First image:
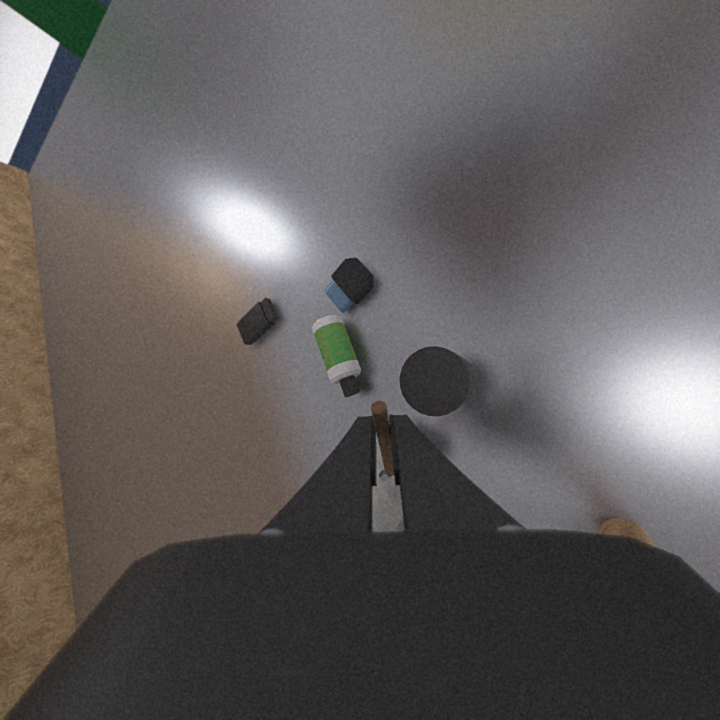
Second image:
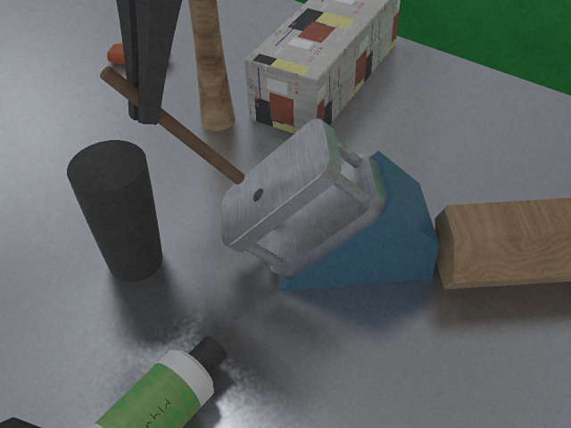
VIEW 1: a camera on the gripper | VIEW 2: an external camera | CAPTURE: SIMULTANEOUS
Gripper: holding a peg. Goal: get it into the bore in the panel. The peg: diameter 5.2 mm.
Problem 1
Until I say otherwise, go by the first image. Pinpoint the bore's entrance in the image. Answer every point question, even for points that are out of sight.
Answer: (384, 475)

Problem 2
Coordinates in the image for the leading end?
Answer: (390, 471)

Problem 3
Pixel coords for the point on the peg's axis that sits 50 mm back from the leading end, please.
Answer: (383, 431)

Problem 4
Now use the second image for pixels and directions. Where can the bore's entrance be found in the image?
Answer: (258, 194)

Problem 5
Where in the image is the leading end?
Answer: (240, 179)

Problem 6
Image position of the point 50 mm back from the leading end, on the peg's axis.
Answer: (146, 104)

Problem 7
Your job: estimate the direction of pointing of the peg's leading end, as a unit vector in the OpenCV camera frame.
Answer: [0.64, 0.51, 0.57]

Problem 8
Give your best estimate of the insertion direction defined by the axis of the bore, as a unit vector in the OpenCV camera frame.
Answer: [0.71, 0.45, 0.54]

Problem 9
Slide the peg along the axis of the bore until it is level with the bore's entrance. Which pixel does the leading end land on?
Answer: (256, 190)

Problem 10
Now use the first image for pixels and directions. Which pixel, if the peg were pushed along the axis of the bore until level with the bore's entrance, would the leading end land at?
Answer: (390, 477)

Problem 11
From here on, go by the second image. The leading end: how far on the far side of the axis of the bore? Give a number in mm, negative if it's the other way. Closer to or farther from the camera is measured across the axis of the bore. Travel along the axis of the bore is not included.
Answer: 3

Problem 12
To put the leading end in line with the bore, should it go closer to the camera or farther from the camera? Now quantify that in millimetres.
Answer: closer, 3 mm

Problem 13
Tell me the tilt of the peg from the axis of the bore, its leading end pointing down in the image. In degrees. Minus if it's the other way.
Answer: 4.8

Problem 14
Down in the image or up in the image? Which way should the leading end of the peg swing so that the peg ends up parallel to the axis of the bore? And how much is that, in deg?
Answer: up, 4.8°

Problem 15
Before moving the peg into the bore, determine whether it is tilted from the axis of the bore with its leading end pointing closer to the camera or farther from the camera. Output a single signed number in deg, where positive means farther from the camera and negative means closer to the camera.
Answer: 1.8

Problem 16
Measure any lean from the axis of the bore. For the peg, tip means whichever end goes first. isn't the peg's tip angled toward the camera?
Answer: no

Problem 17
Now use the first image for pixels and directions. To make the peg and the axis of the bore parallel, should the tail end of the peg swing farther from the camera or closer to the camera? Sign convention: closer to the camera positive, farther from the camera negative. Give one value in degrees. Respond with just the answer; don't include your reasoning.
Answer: -4.7

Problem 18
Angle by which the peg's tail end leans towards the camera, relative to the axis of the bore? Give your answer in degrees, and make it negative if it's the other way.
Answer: 4.7
